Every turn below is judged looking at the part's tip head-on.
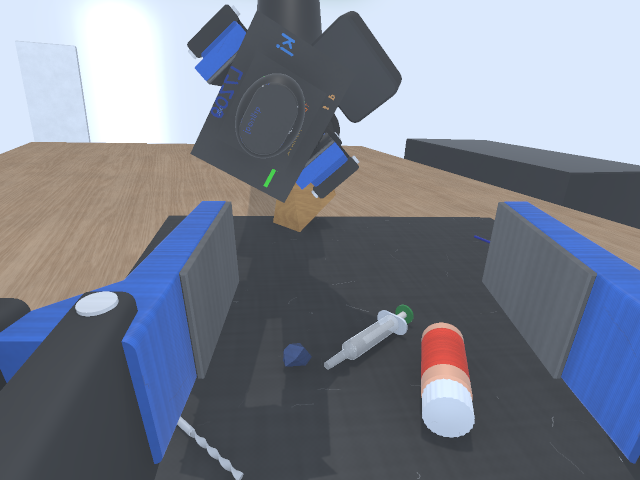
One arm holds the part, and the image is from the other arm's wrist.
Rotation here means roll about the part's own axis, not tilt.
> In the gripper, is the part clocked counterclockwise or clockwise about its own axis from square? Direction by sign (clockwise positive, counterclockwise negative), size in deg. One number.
-20
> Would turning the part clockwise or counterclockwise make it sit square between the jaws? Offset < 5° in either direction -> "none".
clockwise
